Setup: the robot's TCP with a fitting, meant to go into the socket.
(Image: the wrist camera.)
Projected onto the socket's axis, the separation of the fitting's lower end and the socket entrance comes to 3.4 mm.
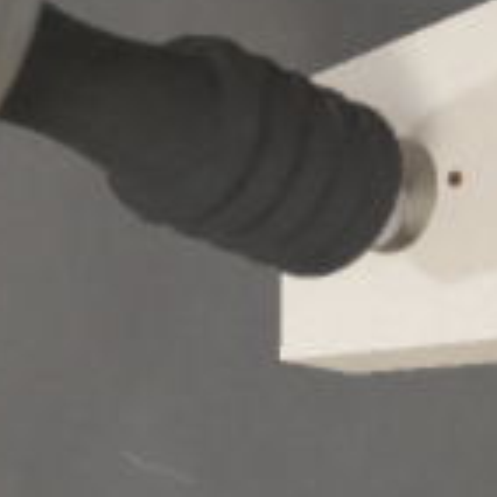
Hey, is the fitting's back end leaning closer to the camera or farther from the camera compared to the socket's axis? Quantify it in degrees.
9 deg closer
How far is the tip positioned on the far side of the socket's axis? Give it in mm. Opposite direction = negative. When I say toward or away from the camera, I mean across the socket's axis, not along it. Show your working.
Tip at (371, 209), socket at (392, 195)
Gap along the axis ≈ 3.4 mm
Pushed straight in, it lands at (393, 214)
Its miss has a component of 5.5 px closer to the camera
Scale that way ≈ 5.53 px/mm
Offset = 5.5 / 5.53 = 1.0 mm
Answer: -1.0
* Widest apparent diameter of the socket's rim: 120 px
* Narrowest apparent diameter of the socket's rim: 84 px
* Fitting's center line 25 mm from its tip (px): (229, 149)
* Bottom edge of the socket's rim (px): (377, 253)
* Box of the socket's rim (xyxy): [351, 137, 437, 254]
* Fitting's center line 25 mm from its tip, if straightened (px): (202, 170)
